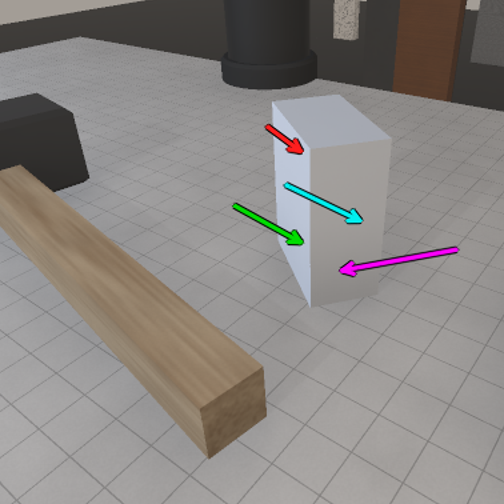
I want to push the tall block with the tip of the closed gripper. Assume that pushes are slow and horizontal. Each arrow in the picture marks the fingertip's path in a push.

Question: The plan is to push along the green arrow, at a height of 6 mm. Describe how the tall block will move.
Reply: It slides along with almost no turn.
